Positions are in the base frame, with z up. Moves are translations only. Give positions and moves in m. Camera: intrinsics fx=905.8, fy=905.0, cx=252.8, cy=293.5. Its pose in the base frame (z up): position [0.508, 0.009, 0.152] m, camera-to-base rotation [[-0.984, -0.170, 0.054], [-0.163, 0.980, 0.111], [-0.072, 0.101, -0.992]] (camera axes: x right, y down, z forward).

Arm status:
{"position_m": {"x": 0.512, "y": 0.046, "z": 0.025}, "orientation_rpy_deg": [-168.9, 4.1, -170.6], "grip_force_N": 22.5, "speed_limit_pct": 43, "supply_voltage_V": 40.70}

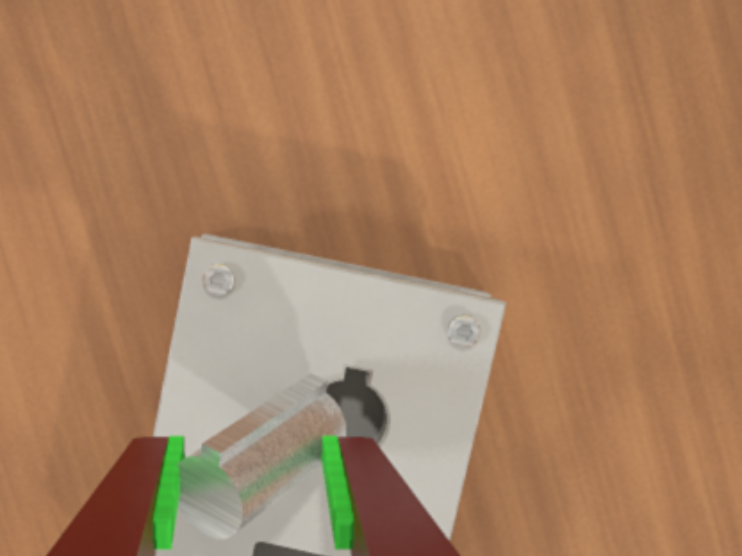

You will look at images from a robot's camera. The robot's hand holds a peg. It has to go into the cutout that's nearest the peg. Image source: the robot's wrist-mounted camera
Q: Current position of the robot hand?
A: {"x": 0.512, "y": 0.046, "z": 0.025}
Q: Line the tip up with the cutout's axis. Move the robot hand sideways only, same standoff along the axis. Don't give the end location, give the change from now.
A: {"x": -0.005, "y": 0.000, "z": 0.000}
